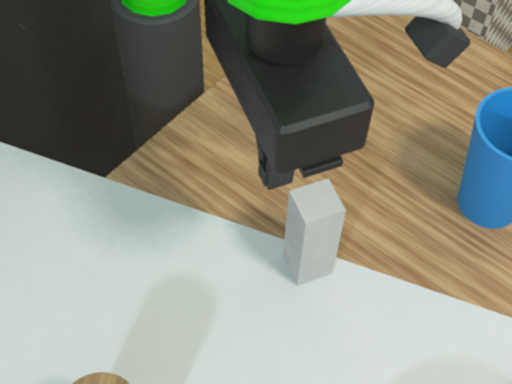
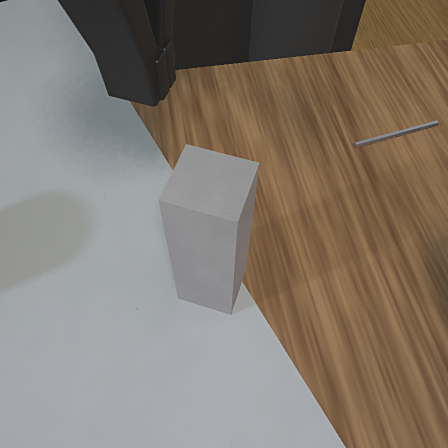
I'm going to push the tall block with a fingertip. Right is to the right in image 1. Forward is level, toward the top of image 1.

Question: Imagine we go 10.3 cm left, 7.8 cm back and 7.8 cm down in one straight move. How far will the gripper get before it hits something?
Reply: All the way
